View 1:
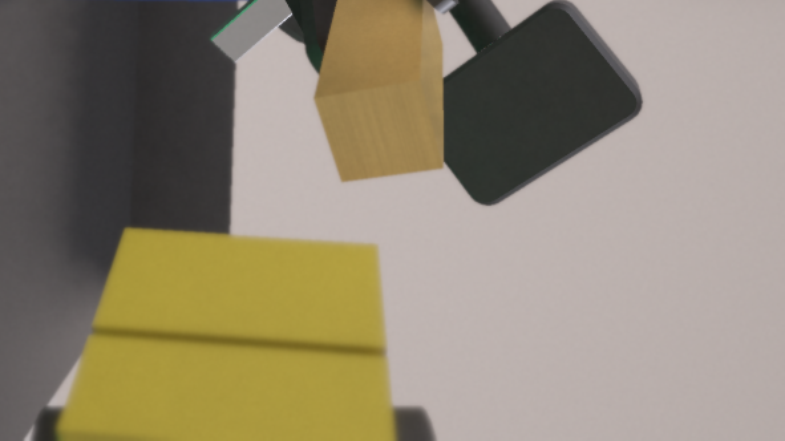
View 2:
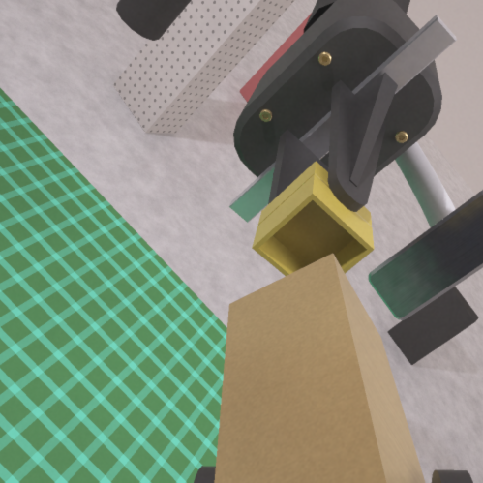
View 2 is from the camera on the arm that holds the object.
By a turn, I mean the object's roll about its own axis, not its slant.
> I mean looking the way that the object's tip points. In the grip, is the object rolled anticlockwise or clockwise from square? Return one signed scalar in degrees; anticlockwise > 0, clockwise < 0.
27
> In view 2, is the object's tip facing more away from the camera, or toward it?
away
